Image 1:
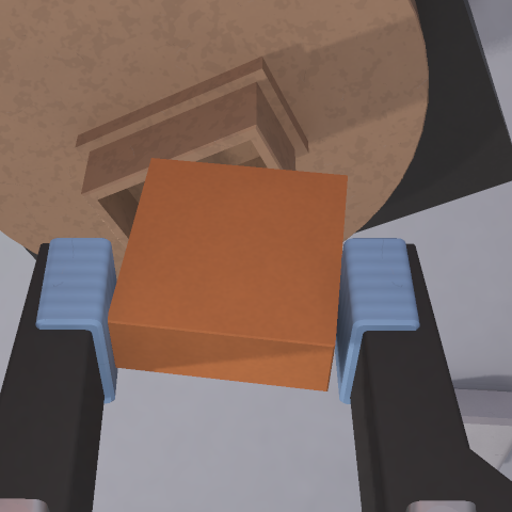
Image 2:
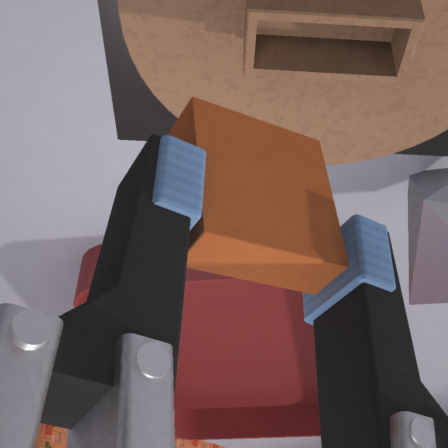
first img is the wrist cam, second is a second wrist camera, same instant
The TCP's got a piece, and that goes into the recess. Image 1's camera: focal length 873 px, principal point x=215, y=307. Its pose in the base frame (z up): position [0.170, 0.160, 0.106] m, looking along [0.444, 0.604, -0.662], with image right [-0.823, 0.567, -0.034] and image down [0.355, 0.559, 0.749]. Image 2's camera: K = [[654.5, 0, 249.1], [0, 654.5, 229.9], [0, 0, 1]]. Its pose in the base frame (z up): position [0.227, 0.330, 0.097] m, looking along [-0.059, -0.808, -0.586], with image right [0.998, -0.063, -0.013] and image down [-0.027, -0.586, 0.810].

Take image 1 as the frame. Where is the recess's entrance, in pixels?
x=188, y=195
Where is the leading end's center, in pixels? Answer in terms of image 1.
x=248, y=191
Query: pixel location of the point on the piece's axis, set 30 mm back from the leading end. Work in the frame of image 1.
x=220, y=349
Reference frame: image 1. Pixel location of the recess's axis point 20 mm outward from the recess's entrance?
x=181, y=275
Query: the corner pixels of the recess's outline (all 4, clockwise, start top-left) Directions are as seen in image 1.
x=97, y=200, x=250, y=139, x=280, y=189, x=132, y=243
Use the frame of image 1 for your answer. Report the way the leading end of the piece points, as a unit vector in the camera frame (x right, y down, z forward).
[0.14, -0.78, 0.61]
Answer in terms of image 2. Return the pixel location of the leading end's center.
x=245, y=136
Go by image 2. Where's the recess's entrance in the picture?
x=330, y=49
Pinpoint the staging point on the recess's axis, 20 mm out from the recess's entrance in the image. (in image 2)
x=336, y=117
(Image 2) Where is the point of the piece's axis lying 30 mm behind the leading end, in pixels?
x=264, y=260
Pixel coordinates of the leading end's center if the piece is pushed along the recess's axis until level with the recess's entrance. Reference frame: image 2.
x=246, y=79
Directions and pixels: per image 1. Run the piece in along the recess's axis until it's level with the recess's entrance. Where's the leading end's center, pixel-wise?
x=249, y=123
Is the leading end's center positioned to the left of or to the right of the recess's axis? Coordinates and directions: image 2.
Left
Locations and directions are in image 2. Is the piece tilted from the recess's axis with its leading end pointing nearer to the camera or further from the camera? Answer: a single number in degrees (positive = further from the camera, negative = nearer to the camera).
-1
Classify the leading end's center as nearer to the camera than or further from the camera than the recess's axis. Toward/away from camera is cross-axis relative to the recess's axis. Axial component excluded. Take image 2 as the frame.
Further
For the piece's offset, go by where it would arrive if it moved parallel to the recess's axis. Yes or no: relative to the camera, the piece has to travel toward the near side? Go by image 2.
Yes
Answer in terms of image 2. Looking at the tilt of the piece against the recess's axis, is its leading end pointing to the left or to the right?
Left
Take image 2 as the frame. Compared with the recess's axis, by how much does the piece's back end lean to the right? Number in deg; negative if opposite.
7
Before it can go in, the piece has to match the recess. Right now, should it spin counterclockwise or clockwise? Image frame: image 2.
counterclockwise
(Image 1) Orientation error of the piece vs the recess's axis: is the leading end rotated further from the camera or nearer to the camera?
Nearer
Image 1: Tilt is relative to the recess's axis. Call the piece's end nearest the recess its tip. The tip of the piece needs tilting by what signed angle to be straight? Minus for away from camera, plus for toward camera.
-4°
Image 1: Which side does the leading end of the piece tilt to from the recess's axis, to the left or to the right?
Right
